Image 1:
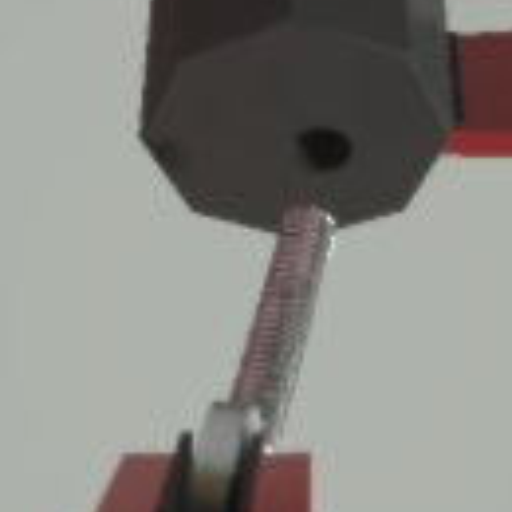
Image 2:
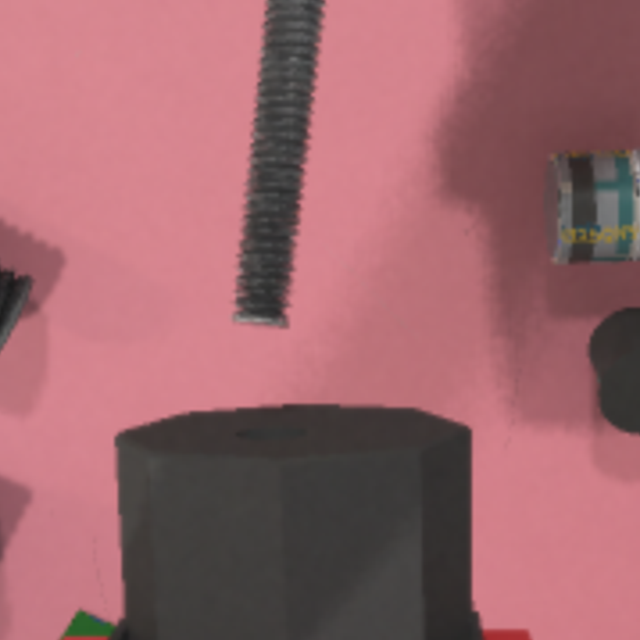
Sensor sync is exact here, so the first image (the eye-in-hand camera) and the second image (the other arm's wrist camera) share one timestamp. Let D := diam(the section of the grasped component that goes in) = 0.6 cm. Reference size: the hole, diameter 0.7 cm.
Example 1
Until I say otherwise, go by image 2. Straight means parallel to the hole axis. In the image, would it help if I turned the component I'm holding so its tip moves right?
Yes
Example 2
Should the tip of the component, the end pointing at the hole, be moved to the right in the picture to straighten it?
Yes
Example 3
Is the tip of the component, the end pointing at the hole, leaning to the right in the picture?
No
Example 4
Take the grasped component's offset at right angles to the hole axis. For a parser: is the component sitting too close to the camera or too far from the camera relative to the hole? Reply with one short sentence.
It is too far from the camera.
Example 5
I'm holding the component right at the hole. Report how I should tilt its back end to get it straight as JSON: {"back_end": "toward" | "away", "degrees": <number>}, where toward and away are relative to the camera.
{"back_end": "toward", "degrees": 9.4}
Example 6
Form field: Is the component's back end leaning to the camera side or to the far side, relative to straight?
The back end leans 9.4° to the far side.
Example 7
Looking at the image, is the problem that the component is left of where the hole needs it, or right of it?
It's left of it.
